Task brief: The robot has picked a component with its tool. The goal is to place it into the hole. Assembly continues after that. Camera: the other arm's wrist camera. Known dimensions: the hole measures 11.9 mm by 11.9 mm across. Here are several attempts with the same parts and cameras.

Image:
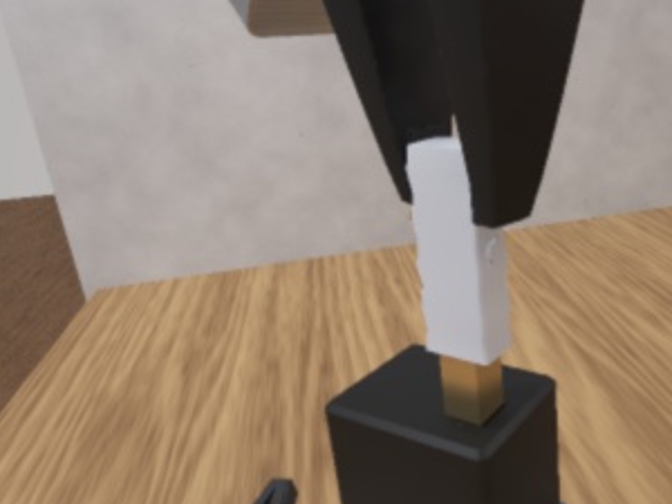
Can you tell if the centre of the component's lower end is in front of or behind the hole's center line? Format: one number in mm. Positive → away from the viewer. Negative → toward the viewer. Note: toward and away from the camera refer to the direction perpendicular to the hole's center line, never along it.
-1
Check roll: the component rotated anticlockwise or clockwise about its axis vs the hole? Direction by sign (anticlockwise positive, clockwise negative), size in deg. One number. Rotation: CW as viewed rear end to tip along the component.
-1.5
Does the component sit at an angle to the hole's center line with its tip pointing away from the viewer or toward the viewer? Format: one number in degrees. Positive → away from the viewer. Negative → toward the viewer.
0.0

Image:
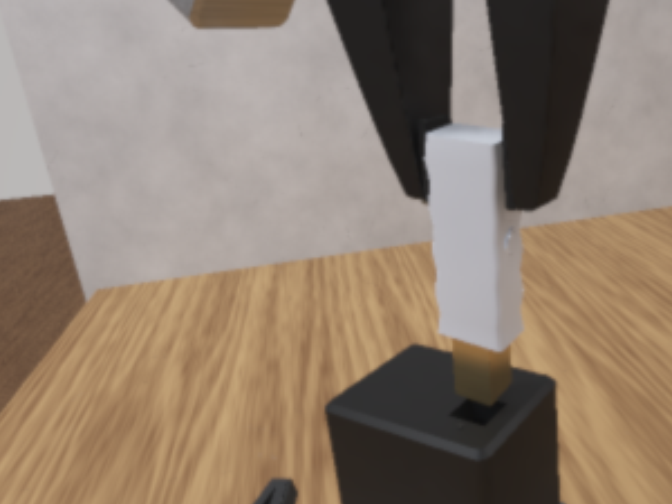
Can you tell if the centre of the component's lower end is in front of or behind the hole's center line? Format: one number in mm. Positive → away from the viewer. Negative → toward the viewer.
+4
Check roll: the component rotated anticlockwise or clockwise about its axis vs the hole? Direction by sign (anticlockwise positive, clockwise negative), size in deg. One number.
0.0
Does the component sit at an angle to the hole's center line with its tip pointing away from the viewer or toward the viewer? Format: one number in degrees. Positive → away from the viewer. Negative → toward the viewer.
+6.2

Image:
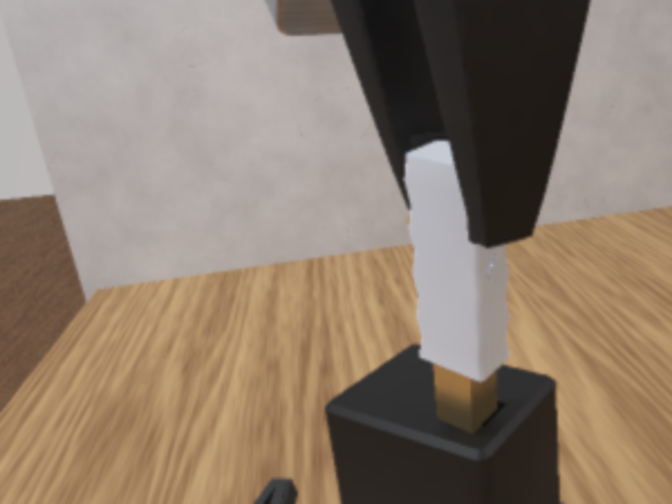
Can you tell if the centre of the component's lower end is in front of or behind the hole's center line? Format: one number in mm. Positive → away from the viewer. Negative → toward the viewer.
-4
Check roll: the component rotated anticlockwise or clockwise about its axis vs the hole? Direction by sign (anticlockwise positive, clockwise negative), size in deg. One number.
-2.6
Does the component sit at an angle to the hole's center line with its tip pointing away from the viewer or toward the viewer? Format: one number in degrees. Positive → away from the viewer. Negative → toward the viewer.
+8.2
